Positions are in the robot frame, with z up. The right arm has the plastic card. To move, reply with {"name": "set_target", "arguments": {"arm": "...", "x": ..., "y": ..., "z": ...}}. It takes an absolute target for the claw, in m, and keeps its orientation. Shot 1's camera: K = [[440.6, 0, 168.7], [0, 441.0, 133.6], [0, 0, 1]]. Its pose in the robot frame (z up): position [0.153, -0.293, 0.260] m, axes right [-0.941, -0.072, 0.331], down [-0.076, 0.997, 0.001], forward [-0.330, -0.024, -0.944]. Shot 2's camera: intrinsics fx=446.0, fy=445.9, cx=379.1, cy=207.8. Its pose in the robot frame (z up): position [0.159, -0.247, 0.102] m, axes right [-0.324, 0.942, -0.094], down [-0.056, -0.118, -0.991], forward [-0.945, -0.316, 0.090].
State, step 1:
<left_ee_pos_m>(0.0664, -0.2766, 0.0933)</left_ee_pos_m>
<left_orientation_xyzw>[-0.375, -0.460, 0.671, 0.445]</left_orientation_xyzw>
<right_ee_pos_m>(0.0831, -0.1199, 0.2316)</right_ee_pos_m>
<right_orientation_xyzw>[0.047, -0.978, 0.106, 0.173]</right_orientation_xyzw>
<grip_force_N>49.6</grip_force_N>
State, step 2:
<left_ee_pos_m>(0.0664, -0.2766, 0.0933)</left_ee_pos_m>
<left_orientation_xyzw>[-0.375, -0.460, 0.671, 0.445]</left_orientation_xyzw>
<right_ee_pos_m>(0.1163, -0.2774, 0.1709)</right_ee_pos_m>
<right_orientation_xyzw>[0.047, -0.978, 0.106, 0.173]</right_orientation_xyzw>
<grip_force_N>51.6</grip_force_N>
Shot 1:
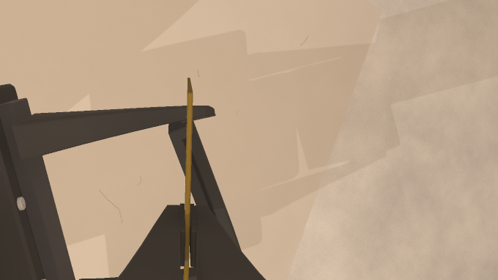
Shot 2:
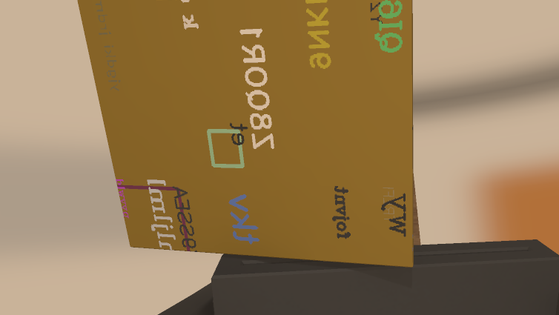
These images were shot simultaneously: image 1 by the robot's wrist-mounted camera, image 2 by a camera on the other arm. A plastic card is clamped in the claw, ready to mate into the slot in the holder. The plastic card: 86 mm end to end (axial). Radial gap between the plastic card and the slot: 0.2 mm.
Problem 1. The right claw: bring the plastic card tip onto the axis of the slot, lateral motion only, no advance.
{"name": "set_target", "arguments": {"arm": "right", "x": 0.1050, "y": -0.2565, "z": 0.1699}}
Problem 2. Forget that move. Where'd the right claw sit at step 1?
(0.0831, -0.1199, 0.2316)
